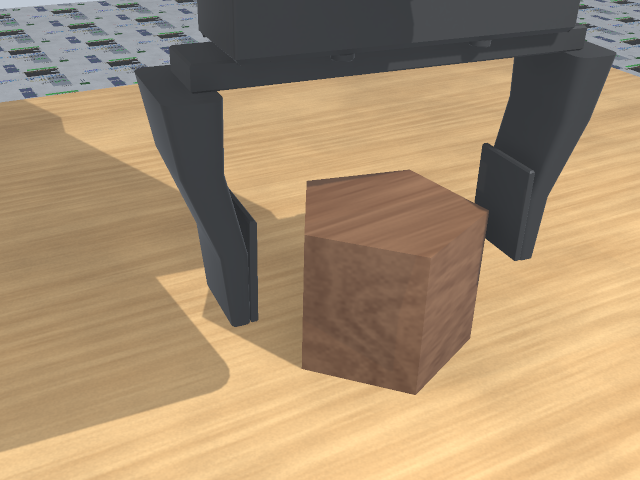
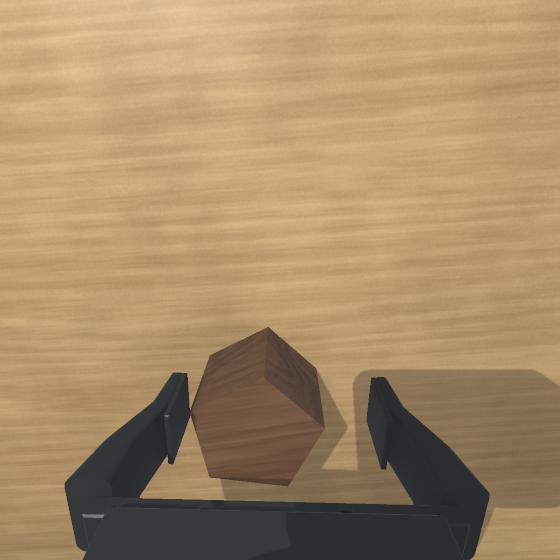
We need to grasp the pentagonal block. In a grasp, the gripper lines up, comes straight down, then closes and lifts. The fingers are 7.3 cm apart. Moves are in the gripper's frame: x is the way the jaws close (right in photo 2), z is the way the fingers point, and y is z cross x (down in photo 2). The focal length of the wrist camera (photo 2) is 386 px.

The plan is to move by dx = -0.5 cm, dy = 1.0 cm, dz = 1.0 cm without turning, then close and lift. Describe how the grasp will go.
It's held firmly, and lifts cleanly.

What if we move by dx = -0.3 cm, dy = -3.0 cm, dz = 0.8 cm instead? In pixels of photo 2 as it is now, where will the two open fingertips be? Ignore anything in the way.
(181, 319) and (363, 323)

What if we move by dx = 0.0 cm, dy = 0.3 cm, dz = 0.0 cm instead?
(189, 401) and (367, 405)

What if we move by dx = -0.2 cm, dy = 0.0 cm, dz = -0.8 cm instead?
(178, 406) and (366, 411)

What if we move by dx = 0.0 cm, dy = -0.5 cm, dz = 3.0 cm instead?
(203, 347) and (356, 351)

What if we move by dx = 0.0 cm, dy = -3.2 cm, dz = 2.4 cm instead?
(197, 299) and (363, 303)
